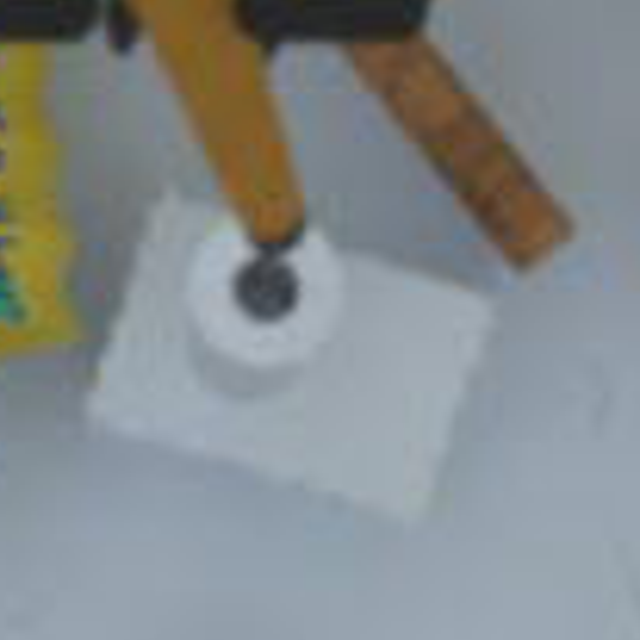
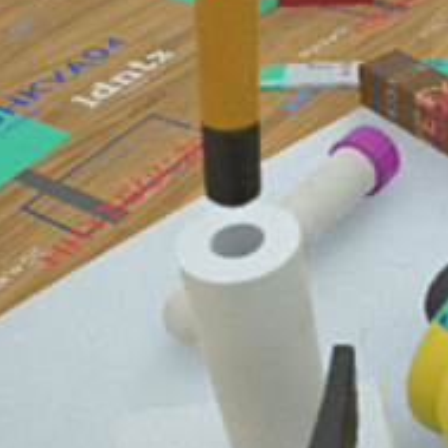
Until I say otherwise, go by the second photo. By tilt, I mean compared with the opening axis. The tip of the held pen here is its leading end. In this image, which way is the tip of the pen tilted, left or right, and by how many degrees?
Left, 7 degrees
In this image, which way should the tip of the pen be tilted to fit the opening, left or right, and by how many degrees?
Right, 7 degrees
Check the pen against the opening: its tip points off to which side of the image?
Left
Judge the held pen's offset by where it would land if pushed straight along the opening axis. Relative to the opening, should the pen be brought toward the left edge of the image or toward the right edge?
It should be brought toward the left edge.
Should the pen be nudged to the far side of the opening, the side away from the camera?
Yes
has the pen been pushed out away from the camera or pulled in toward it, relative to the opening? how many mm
pulled in toward the camera, 6 mm
